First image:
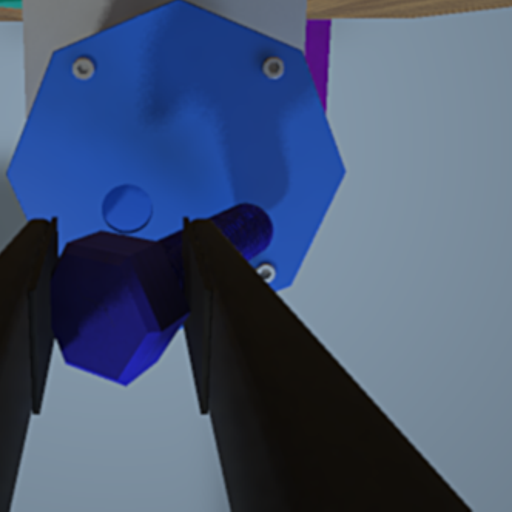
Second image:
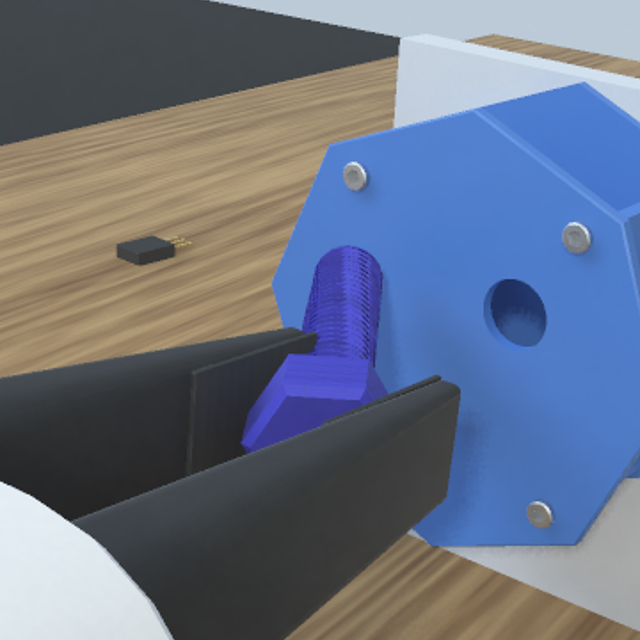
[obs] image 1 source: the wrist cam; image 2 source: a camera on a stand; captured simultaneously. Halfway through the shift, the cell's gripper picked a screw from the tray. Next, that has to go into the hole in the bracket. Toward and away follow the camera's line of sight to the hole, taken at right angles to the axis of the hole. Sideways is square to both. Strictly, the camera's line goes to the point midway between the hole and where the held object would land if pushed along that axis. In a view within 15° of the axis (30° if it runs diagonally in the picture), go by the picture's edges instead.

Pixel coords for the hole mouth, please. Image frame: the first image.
(127, 209)
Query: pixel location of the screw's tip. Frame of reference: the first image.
(249, 228)
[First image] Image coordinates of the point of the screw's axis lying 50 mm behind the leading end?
(130, 293)
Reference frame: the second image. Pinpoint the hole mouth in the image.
(514, 315)
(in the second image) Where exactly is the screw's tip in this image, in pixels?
(348, 276)
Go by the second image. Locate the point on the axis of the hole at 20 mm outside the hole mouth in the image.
(448, 346)
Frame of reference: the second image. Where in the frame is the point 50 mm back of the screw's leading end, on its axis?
(327, 415)
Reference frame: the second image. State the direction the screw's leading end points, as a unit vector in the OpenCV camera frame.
[-0.01, -0.47, 0.88]
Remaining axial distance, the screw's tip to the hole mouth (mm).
10 mm
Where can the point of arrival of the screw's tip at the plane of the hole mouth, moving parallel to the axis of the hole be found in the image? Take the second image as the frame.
(382, 263)
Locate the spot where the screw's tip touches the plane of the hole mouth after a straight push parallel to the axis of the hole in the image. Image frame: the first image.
(240, 215)
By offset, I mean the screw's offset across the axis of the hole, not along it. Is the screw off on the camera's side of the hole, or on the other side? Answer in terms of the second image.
the other side
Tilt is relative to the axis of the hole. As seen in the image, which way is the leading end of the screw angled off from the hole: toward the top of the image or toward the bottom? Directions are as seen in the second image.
top
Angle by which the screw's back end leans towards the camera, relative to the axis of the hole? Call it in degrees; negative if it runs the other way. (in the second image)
28
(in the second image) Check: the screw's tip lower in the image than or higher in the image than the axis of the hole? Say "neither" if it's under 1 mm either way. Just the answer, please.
Higher
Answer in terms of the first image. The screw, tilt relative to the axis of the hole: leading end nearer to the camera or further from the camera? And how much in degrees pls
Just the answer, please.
Further, 18 degrees
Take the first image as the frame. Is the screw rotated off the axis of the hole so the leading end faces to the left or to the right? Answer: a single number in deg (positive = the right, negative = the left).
30
